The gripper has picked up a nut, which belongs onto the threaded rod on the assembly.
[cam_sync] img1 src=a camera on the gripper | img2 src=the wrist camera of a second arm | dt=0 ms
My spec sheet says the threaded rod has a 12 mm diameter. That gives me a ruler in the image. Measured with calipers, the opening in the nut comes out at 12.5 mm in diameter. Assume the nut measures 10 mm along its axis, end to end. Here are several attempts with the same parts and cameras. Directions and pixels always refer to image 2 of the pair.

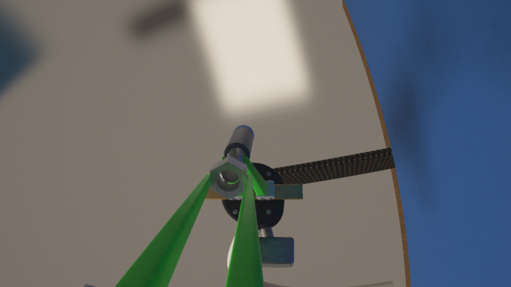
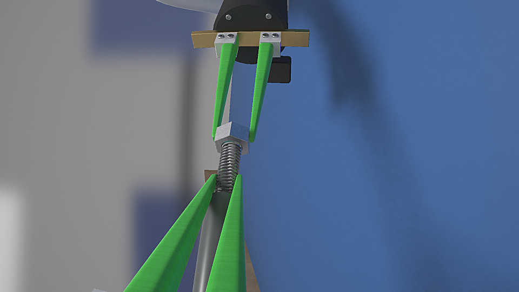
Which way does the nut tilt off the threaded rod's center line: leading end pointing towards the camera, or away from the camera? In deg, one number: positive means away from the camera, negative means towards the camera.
0

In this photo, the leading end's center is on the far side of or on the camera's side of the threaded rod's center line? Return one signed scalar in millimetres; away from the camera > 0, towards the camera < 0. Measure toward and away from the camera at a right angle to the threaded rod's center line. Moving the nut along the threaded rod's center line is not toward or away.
0

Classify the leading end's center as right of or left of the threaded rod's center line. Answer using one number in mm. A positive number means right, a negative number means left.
0

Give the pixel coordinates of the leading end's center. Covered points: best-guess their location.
[231, 147]

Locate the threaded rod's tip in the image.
[231, 147]

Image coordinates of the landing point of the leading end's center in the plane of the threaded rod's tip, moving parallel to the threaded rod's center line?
[231, 147]

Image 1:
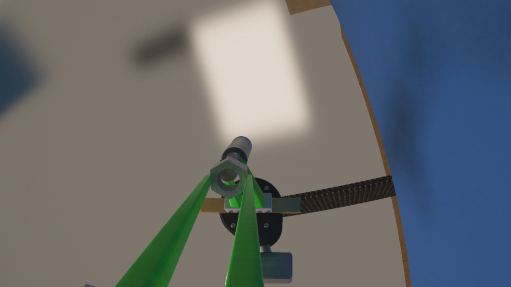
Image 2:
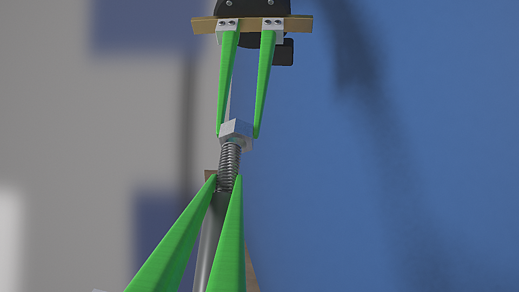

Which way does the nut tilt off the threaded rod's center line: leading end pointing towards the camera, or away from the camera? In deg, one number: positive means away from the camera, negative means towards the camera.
0

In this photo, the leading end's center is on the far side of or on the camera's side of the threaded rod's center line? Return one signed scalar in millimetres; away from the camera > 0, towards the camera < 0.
-1

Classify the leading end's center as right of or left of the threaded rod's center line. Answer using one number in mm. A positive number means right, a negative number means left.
2

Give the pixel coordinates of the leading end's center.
[235, 144]

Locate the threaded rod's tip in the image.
[231, 147]

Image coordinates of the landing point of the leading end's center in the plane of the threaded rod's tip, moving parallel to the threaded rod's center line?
[235, 147]

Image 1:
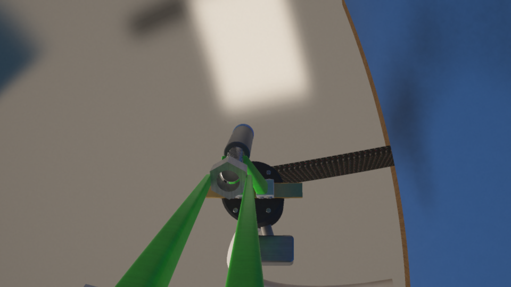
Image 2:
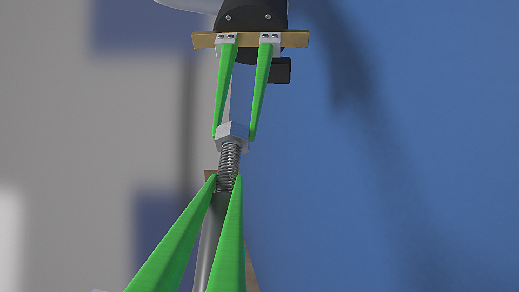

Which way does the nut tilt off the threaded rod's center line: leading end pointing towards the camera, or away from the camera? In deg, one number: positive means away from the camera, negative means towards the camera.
-1

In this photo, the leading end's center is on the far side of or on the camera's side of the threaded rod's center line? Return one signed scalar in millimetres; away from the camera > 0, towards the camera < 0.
0

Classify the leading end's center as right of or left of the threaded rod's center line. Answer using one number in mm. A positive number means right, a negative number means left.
0

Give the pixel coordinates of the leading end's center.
[231, 146]

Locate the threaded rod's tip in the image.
[231, 147]

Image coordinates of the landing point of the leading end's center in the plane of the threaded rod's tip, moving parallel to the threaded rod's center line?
[231, 147]
